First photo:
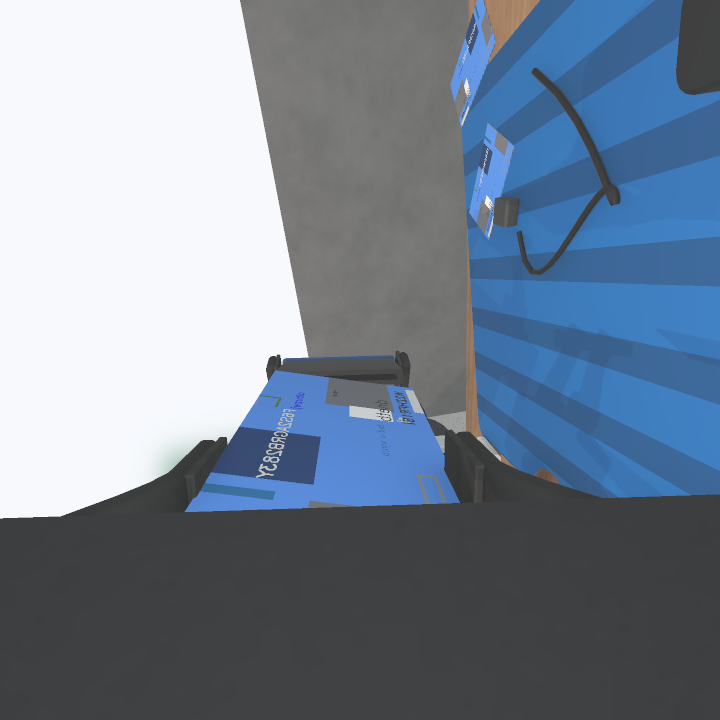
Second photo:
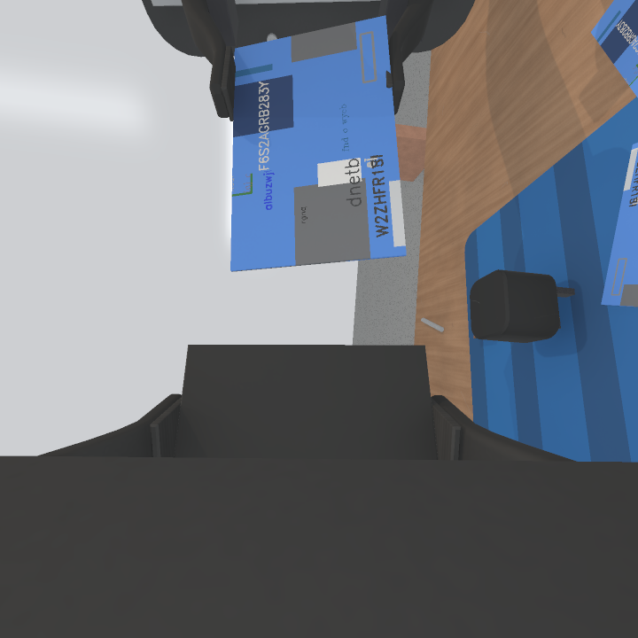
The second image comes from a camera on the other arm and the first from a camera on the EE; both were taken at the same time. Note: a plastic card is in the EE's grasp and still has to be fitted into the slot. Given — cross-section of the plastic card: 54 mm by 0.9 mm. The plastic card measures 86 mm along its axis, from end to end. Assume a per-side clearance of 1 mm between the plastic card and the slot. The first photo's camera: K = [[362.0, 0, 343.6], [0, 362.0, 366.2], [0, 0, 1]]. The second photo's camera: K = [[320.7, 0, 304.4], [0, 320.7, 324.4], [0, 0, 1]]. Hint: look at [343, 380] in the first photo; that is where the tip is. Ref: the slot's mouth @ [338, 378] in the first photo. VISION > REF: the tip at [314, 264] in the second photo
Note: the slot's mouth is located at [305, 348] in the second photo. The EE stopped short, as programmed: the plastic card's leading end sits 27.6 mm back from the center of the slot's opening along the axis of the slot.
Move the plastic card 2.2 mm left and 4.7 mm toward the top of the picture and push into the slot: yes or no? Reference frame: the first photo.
No. That move goes the wrong way. Swing the plastic card's back end 8° toward the top of the picture, pivoting on its tip. Roll it 9° counterclockwise, as seen from its back end. Shift the plastic card 2.2 mm left and 4.7 mm toward the bottom of the picture. Then guide it straight in.

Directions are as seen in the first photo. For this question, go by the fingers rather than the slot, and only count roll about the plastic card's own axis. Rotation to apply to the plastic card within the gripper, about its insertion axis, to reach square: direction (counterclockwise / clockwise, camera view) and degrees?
counterclockwise, 9°

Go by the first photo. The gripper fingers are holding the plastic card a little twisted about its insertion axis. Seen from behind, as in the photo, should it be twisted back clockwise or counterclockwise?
Counterclockwise
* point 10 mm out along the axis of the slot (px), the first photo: [338, 382]
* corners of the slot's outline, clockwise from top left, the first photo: [278, 377], [397, 373], [398, 379], [279, 383]
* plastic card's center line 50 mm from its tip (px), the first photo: [341, 443]
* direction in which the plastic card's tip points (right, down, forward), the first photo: [0.01, -0.29, 0.96]
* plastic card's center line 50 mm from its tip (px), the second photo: [310, 121]
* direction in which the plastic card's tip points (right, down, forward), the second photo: [0.02, 0.98, -0.18]
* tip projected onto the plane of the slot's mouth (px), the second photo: [314, 352]
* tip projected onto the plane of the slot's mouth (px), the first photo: [343, 368]
